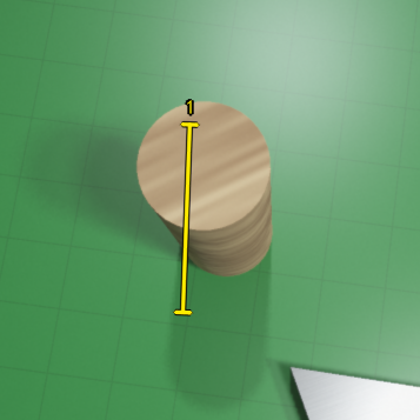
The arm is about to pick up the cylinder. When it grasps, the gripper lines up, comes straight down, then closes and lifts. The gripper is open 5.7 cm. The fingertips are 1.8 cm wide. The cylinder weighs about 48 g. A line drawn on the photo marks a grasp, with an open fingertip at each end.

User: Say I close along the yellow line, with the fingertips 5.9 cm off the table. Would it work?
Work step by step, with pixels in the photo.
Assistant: Open fingertips: (182, 312) and (189, 124)
Way in: clear.
The fingers overlap it by 2.4 cm from their tips.
Width at the pads: 3.7 cm
Once gripped, the pads press on it head-on.
Weight: about 48 g
Center of mass: (217, 204), 0.8 cm horizontally from the middle of where it's gripped
The pads can hold that.
Answer: Yes.
